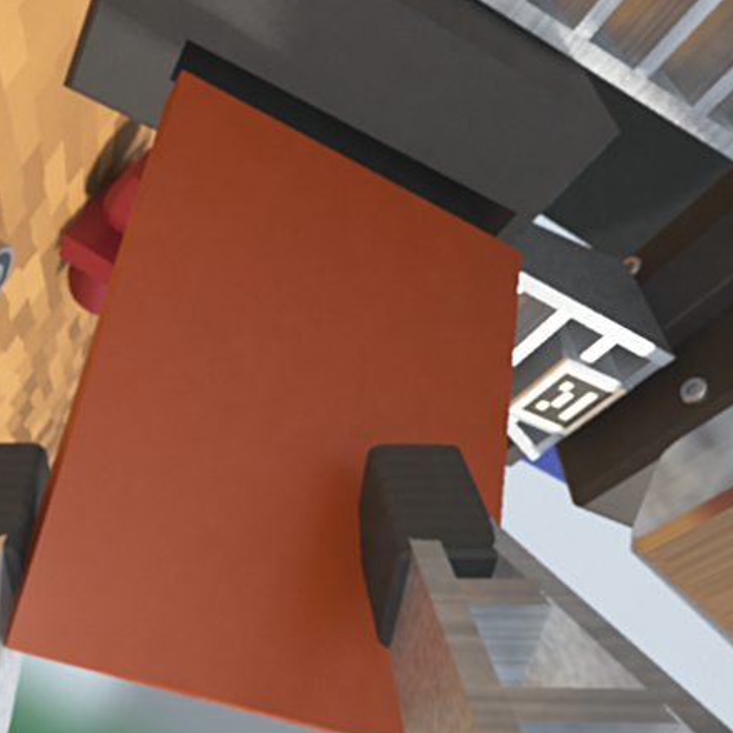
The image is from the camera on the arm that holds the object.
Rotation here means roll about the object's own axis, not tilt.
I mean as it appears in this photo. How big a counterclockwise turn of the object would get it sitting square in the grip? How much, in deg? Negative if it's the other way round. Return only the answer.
25

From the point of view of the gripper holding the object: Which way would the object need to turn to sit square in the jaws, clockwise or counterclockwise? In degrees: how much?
counterclockwise, 25 deg

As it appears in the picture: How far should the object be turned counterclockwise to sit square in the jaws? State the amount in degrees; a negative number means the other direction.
25
